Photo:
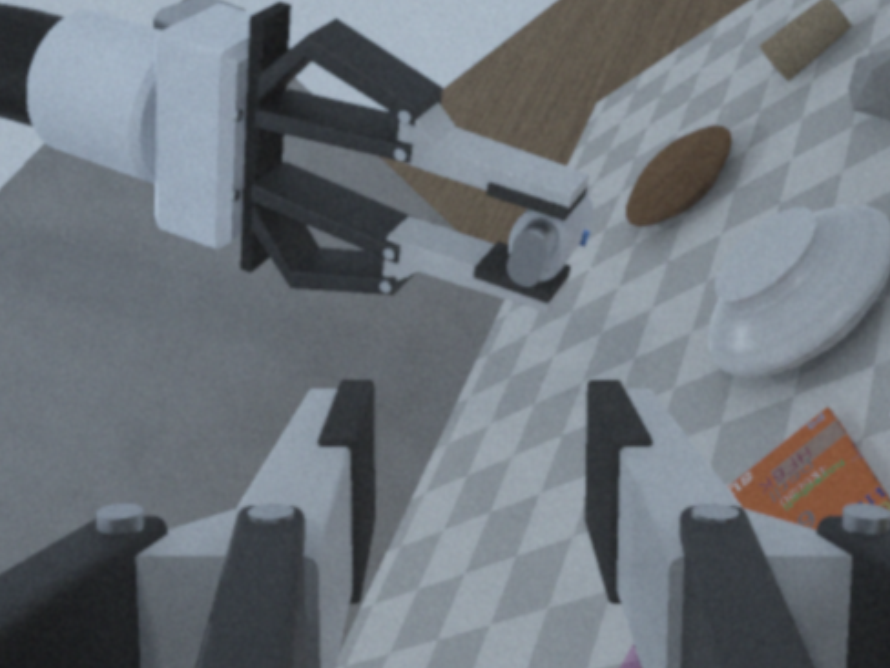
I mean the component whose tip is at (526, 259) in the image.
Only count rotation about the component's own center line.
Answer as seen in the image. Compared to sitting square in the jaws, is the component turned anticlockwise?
no
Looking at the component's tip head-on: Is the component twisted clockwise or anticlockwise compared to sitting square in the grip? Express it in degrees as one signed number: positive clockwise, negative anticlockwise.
5
